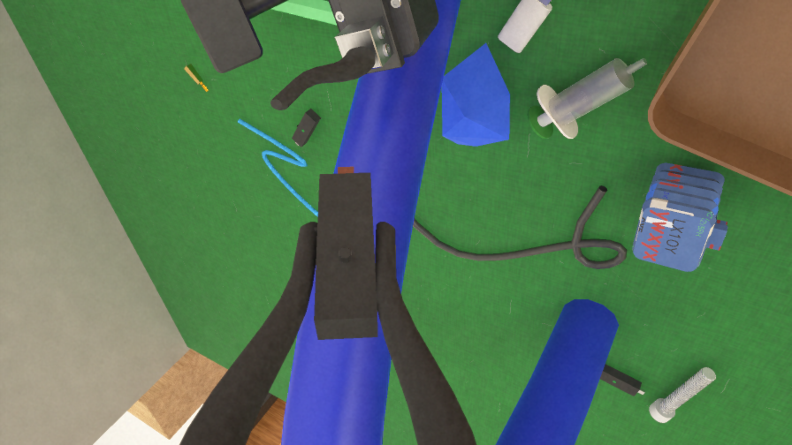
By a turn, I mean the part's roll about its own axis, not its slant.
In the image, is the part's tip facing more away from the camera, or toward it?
away
